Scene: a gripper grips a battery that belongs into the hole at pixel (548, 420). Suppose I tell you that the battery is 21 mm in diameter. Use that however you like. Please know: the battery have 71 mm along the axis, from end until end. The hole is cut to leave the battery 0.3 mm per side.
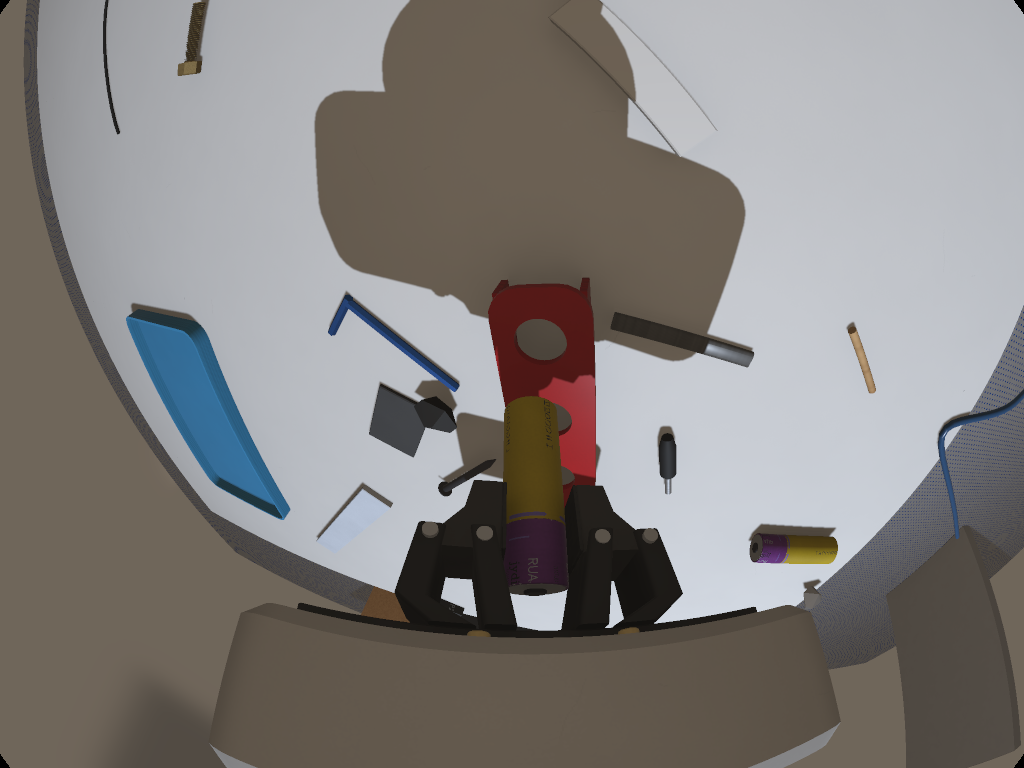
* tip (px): (530, 412)
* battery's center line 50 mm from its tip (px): (534, 532)
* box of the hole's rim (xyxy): [526, 401, 571, 436]
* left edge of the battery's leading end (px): (504, 410)
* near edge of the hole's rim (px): (553, 403)
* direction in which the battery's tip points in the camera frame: [0.00, -0.76, 0.65]
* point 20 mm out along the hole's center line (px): (541, 451)
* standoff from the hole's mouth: 17.3 mm
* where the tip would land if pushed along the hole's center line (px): (538, 386)
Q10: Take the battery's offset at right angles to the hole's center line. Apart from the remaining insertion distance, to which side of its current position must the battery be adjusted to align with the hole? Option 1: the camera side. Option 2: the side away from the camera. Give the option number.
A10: 2
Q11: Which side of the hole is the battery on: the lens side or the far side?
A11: the lens side
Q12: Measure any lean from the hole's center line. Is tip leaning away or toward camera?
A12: toward
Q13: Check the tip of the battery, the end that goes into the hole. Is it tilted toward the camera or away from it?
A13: Toward the camera
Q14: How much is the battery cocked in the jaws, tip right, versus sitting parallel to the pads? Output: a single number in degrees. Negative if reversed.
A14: -0.9
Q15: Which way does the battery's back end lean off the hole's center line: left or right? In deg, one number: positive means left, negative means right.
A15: -14.8
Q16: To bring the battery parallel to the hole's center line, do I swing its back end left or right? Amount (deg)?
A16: left, 14.8°
